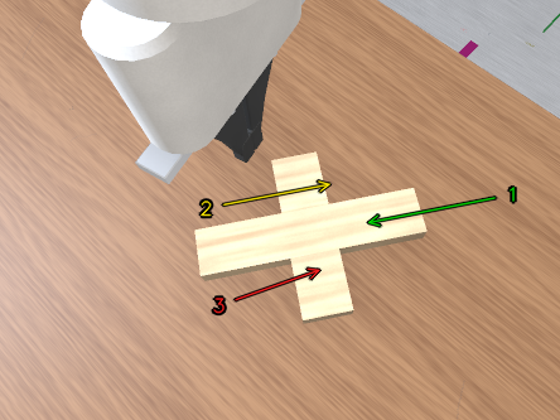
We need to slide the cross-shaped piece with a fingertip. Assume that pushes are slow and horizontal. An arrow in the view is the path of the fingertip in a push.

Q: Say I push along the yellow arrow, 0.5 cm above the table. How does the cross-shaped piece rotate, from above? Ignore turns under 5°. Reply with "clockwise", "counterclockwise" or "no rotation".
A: clockwise
